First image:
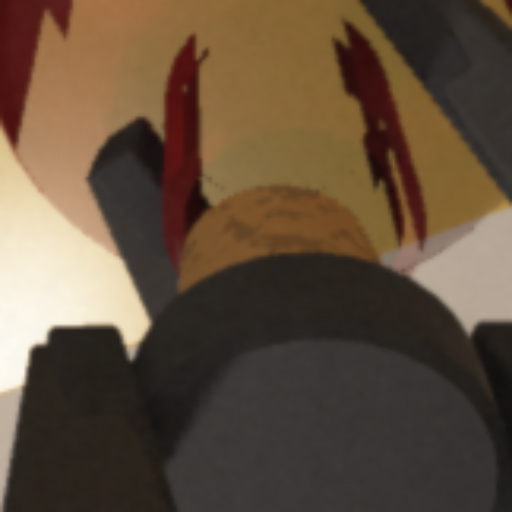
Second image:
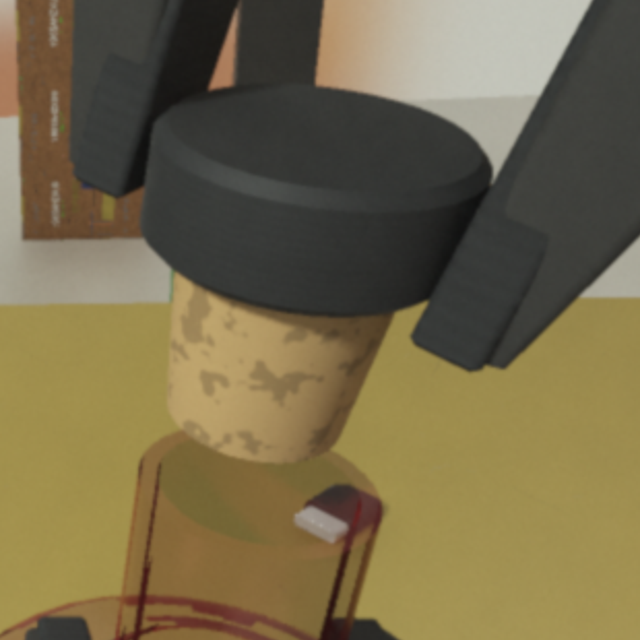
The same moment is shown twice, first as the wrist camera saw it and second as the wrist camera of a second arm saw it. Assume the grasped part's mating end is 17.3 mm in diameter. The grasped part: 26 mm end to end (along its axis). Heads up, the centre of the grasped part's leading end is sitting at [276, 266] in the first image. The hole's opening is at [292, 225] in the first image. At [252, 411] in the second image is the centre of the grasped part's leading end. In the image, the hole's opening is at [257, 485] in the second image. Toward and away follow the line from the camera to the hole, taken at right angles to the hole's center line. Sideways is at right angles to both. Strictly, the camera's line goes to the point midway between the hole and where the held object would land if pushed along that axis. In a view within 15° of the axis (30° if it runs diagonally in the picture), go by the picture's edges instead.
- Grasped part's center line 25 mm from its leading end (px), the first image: [317, 475]
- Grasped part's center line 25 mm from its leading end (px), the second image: [317, 138]
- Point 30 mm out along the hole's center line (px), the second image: [324, 163]
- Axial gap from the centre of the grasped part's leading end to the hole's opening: 7.2 mm
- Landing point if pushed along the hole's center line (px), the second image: [239, 478]
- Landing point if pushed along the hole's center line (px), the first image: [271, 223]
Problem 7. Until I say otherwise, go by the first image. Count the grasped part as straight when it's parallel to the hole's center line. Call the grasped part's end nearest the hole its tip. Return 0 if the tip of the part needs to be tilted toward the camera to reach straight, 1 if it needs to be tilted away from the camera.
1
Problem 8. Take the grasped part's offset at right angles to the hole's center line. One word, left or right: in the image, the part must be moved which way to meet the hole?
right
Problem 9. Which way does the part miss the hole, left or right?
left
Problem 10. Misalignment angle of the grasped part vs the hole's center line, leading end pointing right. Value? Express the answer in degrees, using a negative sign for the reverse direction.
-2
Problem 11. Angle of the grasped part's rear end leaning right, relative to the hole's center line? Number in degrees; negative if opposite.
+2
